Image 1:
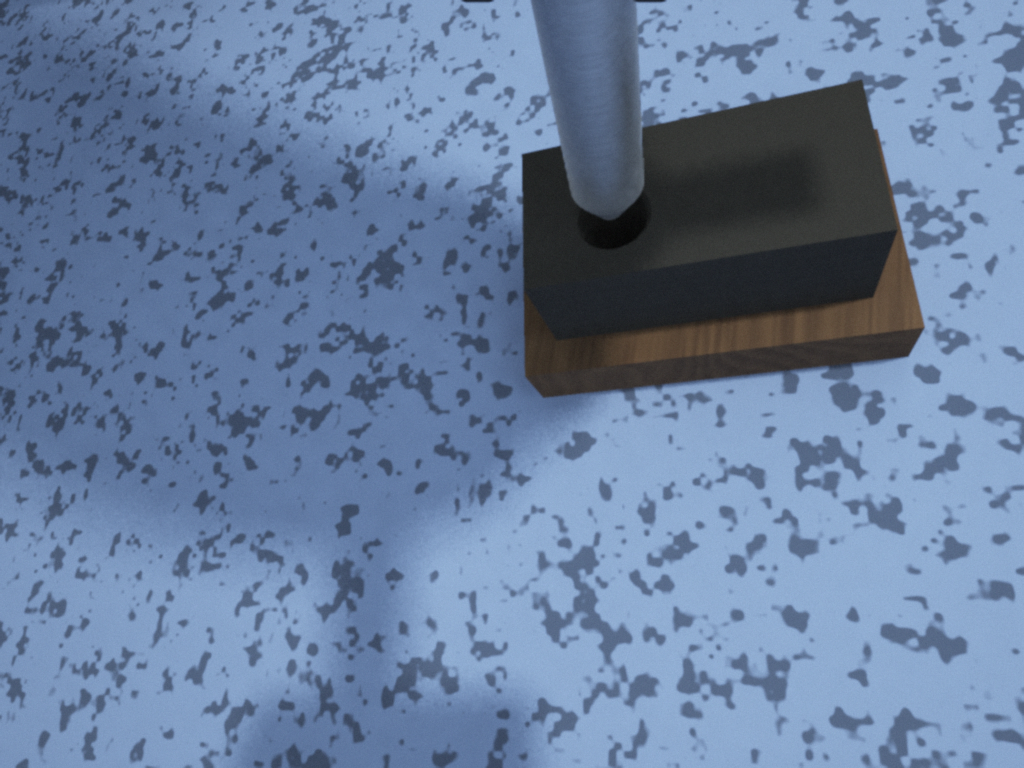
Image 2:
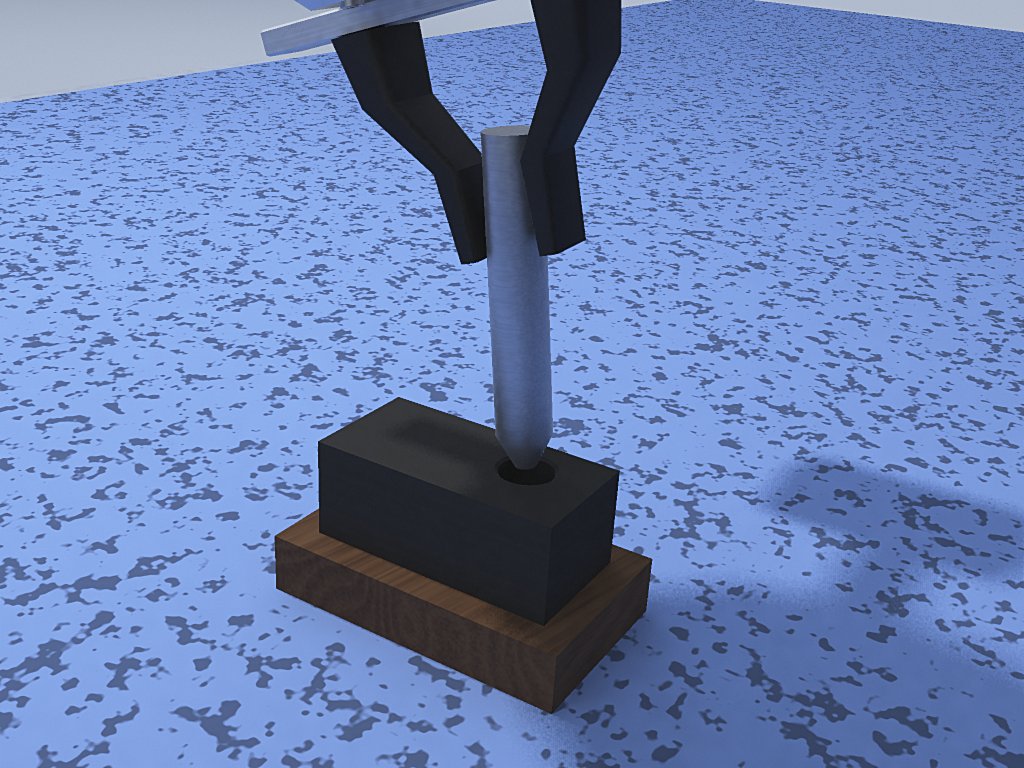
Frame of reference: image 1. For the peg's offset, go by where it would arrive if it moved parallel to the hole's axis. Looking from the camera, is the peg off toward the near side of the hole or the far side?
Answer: Far side

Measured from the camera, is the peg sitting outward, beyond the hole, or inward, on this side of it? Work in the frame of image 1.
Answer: Outward

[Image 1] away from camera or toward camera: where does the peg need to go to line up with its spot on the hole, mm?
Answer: toward camera, 1 mm

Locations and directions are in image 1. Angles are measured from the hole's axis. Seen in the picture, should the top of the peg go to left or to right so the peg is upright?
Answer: left
